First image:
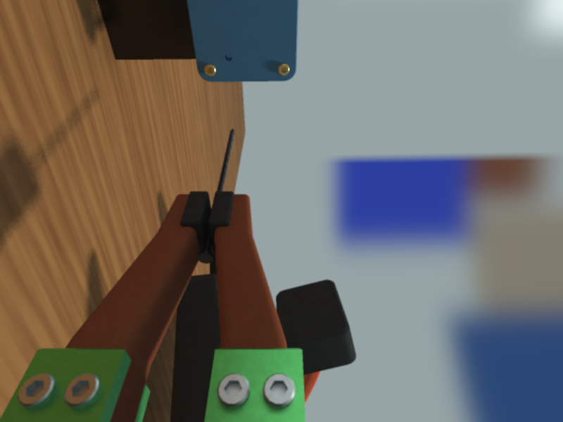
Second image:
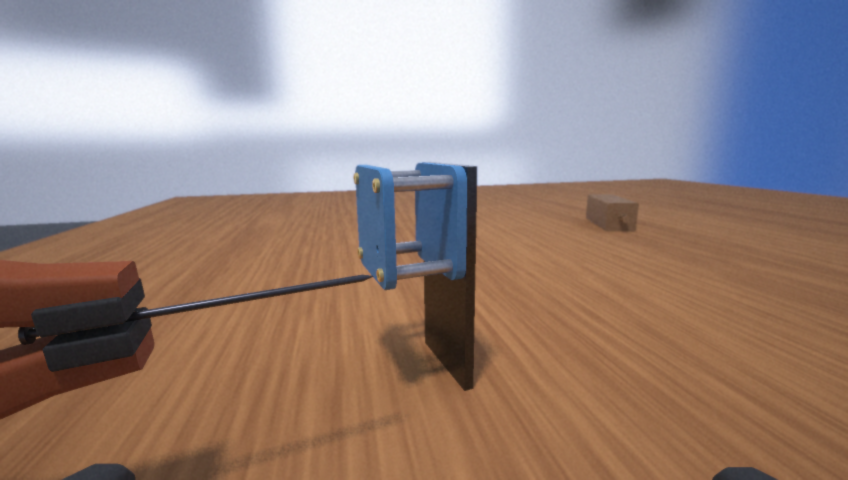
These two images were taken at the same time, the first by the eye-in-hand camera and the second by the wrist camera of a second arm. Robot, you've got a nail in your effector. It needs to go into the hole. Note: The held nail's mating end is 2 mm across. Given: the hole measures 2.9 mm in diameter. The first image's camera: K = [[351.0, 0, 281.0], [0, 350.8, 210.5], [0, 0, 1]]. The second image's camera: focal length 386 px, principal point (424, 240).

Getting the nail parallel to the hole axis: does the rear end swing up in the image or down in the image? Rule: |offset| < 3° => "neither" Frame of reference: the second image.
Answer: neither

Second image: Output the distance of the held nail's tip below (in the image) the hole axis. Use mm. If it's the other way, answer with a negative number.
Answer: 8.4

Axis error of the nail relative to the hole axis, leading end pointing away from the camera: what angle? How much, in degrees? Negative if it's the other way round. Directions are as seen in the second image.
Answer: 0

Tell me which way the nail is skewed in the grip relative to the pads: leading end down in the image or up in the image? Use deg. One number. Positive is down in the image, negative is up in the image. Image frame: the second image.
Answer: 0

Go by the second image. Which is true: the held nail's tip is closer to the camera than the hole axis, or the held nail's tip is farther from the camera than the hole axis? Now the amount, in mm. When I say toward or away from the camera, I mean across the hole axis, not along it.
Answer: 26.7 mm closer
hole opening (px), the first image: (228, 57)
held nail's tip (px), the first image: (233, 128)
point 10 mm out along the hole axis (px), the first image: (226, 65)
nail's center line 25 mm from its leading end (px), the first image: (226, 159)
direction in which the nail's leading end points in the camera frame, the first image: [0.00, -0.66, 0.75]
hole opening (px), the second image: (377, 249)
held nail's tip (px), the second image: (373, 276)
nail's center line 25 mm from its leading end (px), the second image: (279, 291)
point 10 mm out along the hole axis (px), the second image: (349, 252)
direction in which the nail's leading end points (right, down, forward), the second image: [0.93, -0.13, 0.35]
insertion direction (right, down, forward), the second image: [0.93, -0.10, 0.36]
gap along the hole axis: 8.8 mm
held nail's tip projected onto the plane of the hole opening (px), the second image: (402, 272)
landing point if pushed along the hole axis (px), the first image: (234, 119)

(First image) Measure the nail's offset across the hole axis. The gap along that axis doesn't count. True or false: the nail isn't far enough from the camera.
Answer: False

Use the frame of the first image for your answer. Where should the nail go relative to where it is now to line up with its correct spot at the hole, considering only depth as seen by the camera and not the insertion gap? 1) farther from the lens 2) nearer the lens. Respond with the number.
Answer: 2

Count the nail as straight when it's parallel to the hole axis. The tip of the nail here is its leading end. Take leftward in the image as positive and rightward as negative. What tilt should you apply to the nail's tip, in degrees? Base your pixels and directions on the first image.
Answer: 2°

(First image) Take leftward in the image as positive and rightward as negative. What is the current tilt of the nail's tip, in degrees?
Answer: -2°
